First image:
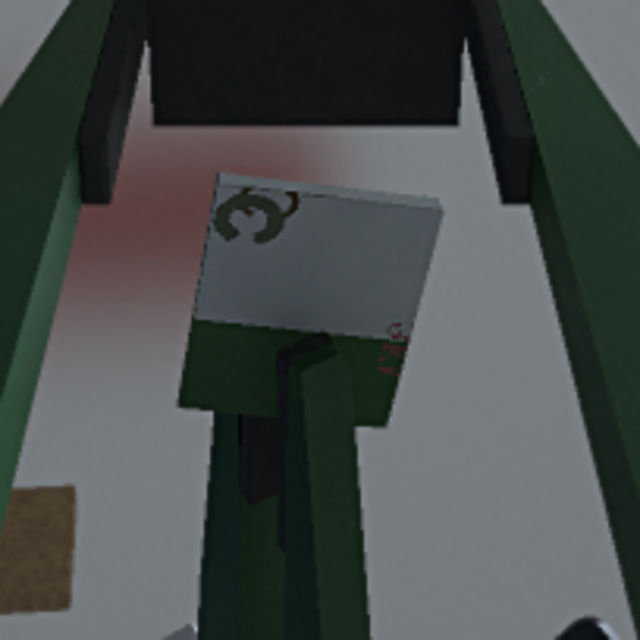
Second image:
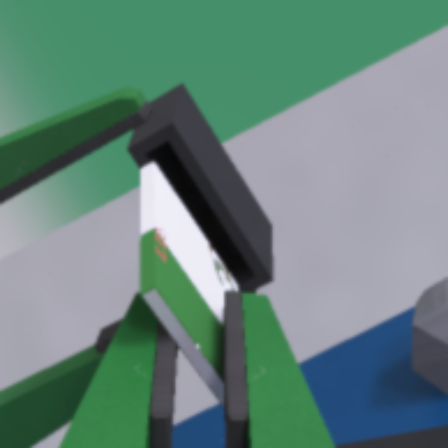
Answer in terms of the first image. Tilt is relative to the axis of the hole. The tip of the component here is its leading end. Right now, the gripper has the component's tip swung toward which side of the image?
Right

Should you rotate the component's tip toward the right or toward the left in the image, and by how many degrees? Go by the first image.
Toward the left, 10°

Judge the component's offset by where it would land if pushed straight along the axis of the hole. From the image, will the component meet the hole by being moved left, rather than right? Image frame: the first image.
Yes

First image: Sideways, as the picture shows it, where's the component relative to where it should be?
Too far right

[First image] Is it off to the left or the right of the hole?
right
